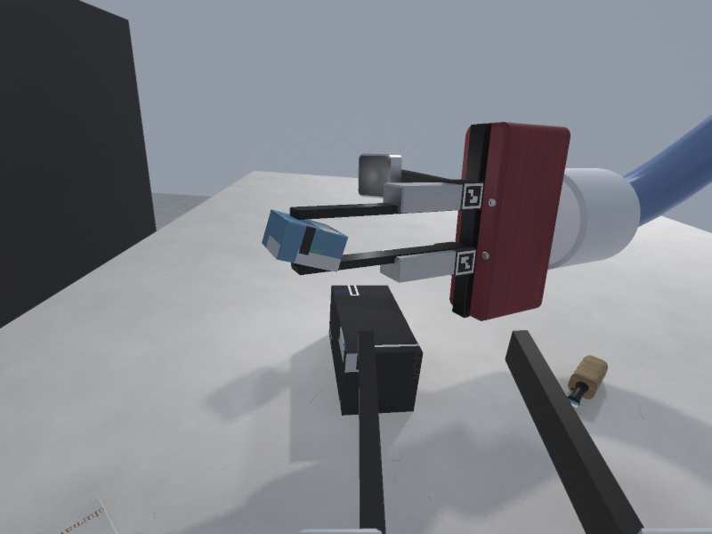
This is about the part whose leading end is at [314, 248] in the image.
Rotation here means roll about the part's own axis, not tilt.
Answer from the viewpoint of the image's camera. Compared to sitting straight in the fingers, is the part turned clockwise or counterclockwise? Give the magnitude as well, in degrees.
18° clockwise

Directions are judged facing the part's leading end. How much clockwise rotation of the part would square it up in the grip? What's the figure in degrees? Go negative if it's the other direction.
-18
